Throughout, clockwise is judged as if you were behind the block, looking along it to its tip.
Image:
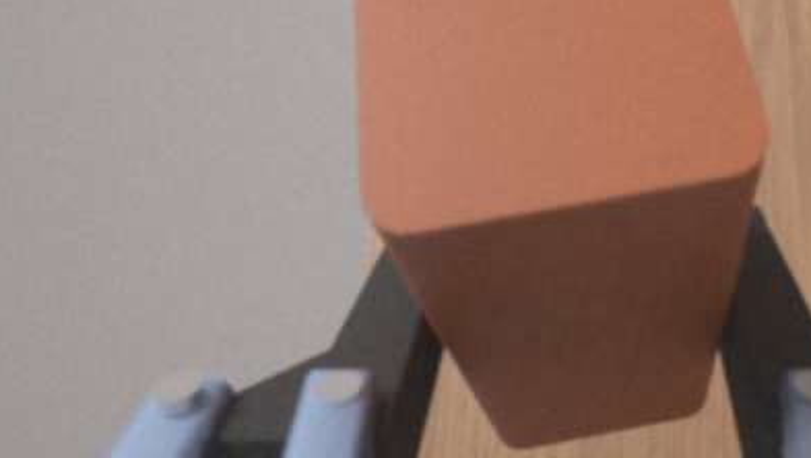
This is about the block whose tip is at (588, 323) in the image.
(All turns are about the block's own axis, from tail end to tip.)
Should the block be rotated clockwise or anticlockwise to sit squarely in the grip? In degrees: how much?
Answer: 9.7 degrees clockwise

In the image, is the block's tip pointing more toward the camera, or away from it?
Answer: away
